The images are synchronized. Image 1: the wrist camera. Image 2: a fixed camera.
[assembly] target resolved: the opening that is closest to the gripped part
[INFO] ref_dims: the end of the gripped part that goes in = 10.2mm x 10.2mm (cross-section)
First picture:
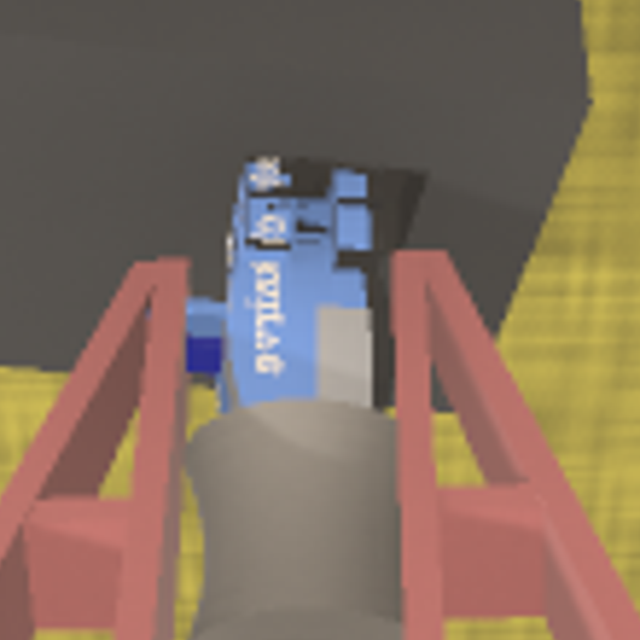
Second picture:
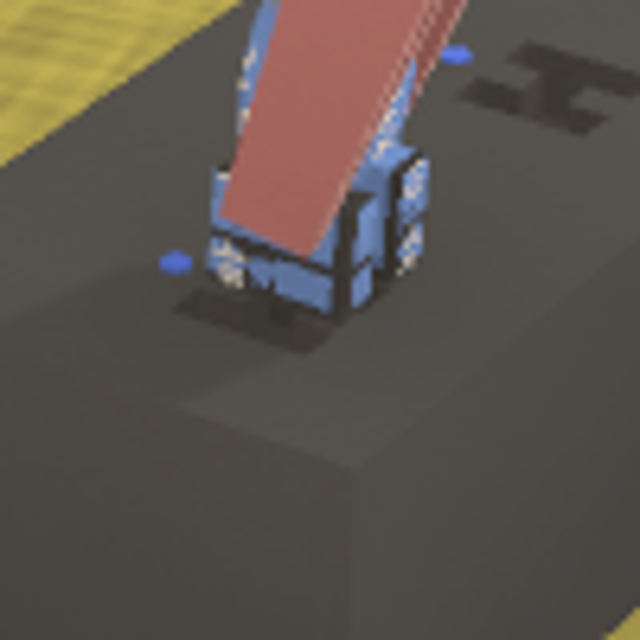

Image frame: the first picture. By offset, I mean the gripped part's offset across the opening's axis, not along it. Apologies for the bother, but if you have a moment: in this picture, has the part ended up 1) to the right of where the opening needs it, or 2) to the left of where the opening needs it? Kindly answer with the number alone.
2
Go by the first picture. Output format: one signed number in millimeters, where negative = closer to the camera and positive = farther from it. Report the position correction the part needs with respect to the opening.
1.1
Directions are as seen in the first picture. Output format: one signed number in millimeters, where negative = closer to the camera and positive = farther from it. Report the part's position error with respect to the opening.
-1.1
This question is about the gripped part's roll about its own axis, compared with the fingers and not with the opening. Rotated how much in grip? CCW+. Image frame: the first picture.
-12°
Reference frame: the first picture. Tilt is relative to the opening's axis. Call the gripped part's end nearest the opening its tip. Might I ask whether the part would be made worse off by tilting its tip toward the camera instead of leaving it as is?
No
